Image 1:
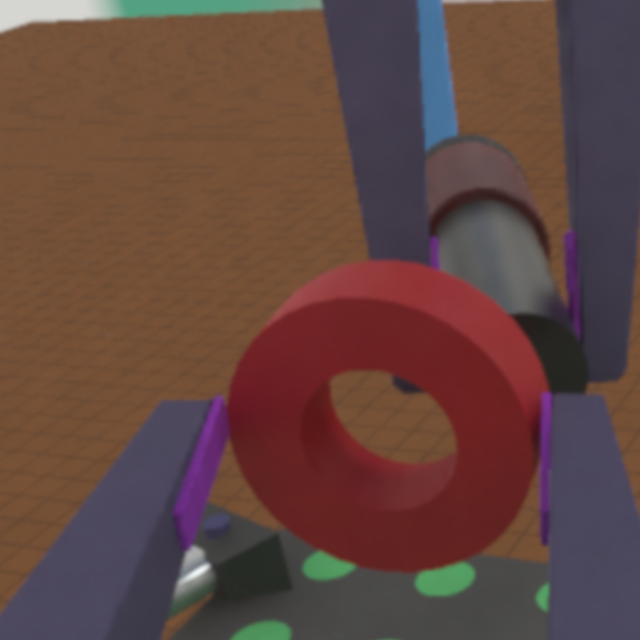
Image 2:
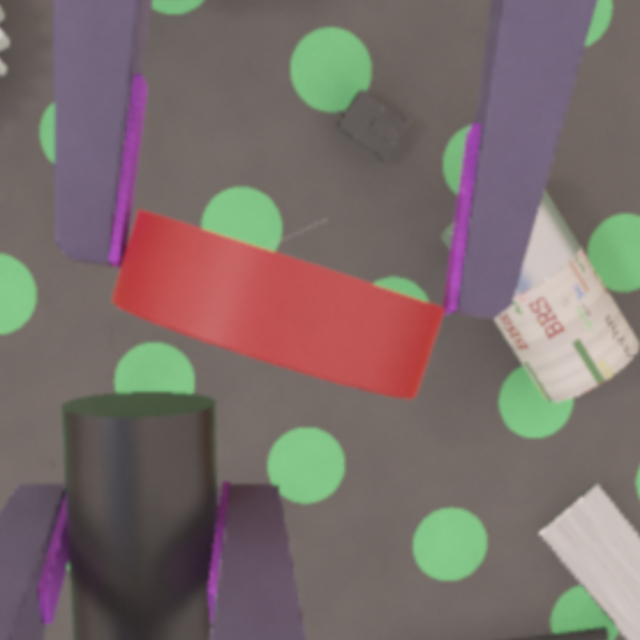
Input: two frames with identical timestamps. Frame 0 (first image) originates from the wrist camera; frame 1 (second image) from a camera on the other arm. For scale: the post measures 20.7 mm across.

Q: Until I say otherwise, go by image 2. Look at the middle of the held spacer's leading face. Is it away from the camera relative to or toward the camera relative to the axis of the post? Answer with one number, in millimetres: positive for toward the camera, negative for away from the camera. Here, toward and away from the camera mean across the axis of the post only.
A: 3

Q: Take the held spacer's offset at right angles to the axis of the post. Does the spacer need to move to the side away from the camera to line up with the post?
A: Yes

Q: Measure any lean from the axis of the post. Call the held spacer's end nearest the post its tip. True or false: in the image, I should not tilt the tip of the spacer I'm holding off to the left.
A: True

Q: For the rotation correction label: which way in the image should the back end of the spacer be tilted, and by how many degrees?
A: Left, 18.5°

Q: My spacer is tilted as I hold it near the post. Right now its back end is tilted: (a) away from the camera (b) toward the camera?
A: a

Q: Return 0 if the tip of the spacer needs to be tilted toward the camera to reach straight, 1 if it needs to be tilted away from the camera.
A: 1
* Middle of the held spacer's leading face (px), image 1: (403, 397)
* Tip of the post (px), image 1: (519, 378)
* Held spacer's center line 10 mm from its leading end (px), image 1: (383, 432)
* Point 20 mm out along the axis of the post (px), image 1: (536, 436)
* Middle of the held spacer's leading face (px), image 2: (264, 349)
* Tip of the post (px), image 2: (139, 403)
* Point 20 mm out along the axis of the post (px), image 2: (133, 254)
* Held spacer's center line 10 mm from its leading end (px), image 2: (287, 277)
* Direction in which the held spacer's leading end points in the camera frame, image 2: [-0.31, 0.94, 0.13]
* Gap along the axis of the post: 7 mm
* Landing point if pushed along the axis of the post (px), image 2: (265, 404)
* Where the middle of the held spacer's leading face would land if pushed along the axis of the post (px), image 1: (402, 376)
